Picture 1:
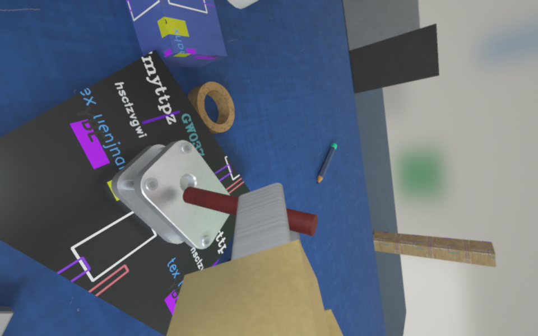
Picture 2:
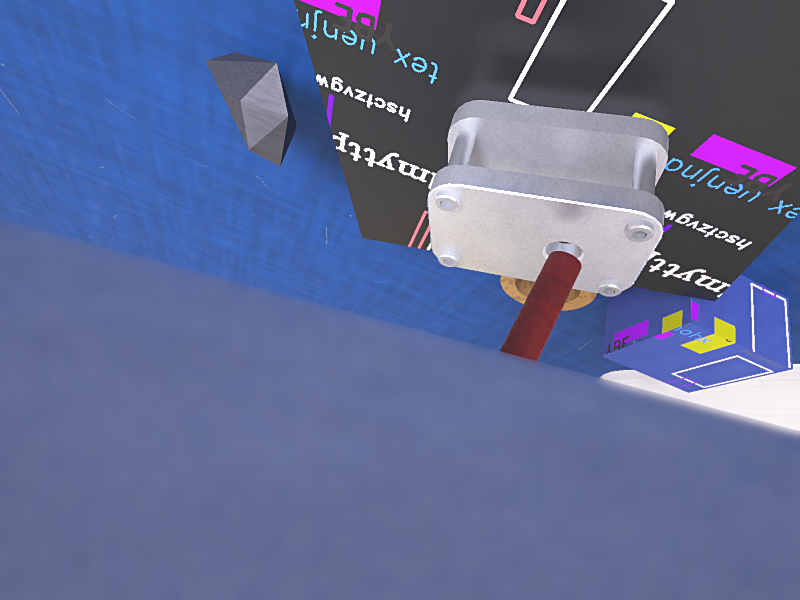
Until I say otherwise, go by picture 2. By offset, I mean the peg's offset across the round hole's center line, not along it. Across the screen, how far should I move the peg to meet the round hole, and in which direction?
0.8 mm to the left
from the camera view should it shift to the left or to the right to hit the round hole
to the left
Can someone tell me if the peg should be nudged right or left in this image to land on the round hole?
It should be nudged left.
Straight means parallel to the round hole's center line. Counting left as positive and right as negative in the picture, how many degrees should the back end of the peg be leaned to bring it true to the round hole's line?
-14°
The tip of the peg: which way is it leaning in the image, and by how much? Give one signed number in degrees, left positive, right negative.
-14°
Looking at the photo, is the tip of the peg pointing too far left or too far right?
It's pointing too far right.
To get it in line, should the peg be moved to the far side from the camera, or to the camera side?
To the far side from the camera, 8.0 mm.
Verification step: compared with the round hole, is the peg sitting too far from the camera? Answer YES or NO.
NO
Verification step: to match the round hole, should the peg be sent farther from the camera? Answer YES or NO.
YES
